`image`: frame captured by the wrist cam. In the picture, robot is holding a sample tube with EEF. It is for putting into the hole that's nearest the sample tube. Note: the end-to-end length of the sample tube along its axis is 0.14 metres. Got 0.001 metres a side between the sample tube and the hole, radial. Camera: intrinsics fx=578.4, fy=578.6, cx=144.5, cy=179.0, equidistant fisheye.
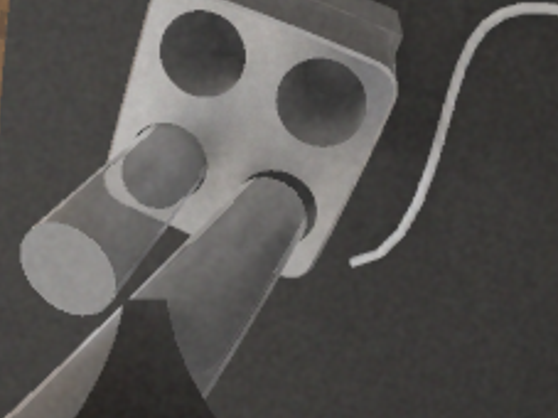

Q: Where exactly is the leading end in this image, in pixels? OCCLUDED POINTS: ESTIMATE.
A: [267, 214]
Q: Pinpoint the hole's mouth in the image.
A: [275, 209]
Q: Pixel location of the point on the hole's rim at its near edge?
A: [290, 173]
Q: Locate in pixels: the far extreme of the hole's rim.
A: [261, 242]
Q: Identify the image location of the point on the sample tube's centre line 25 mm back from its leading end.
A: [246, 244]
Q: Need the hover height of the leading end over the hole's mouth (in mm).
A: 4.9
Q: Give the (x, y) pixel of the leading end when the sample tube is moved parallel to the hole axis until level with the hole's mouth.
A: [270, 208]
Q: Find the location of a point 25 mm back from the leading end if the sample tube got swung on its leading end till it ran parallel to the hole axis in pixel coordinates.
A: [252, 250]
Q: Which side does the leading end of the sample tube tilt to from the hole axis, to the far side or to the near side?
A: far side
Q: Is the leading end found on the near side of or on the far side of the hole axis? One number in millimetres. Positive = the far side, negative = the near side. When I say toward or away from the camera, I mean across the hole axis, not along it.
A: 0.6
